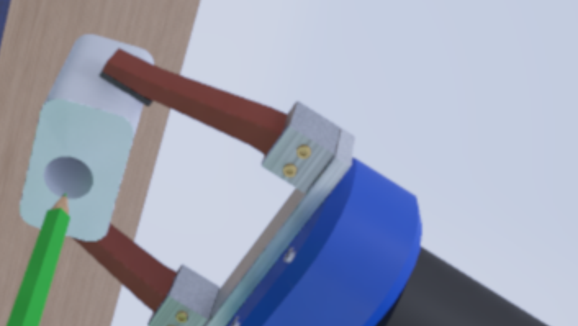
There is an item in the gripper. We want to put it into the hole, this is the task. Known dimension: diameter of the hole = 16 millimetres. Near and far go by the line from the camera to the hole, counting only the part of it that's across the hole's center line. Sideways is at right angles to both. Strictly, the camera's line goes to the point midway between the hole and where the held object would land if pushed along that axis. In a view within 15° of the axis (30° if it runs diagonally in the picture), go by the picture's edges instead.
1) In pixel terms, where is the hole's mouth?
[68, 178]

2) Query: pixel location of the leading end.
[65, 193]

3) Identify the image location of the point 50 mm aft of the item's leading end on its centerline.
[37, 280]

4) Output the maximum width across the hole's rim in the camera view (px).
51 px

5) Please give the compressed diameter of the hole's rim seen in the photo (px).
42 px

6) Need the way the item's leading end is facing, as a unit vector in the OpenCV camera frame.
[-0.01, -0.36, 0.93]

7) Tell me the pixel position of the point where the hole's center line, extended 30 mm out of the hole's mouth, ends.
[47, 232]

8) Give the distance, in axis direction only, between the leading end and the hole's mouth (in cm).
1.39 cm

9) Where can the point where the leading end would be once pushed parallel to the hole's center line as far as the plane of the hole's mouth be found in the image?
[74, 170]

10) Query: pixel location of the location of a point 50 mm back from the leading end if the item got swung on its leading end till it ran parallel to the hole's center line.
[24, 301]

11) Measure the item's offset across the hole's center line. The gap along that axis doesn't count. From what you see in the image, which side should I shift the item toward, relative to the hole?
The left

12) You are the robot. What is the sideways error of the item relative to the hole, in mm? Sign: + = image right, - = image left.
+0.9 mm

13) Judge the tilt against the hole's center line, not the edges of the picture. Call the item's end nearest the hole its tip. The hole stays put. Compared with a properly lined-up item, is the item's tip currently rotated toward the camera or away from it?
The tip is rotated 8.4° away from the camera.

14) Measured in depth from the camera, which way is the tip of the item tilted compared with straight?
Away from the camera

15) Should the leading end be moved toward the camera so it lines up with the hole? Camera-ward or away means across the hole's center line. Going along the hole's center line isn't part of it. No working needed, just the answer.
no

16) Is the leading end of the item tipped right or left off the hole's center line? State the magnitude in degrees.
left, 1.3 degrees

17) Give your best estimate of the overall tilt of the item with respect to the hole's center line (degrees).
8.5 degrees
